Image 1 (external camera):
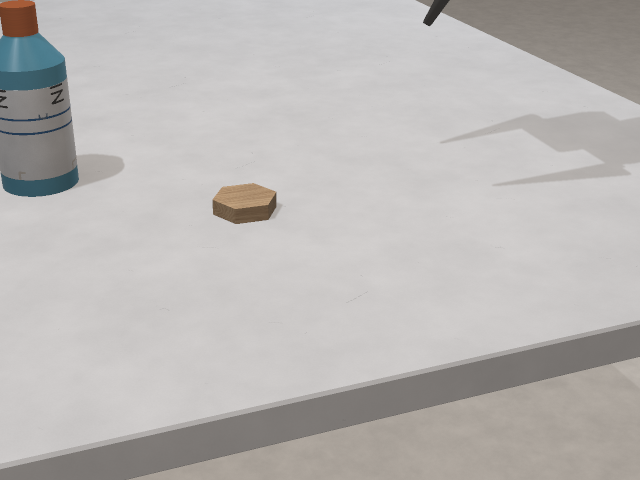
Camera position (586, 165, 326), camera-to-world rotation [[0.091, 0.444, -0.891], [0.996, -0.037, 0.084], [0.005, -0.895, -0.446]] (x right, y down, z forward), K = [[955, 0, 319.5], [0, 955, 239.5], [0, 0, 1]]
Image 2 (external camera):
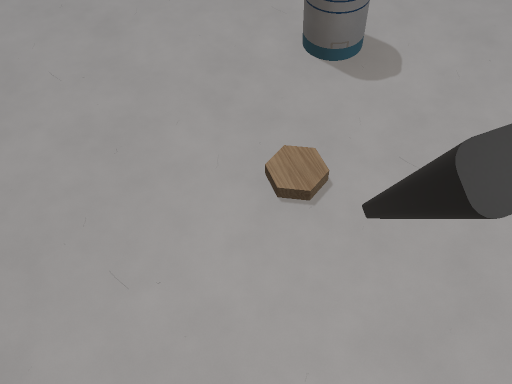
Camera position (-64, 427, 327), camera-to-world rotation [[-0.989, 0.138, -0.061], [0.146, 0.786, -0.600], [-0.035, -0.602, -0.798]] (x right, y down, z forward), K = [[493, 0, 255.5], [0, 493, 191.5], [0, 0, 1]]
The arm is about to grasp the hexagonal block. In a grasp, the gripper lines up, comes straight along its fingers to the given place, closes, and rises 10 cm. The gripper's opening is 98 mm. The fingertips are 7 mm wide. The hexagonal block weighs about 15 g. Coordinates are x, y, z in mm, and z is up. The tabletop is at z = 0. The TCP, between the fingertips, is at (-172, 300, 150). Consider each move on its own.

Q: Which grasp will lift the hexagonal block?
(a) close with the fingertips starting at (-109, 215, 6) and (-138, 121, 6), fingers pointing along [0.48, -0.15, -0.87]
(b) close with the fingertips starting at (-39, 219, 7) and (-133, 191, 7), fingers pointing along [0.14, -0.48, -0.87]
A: (a)
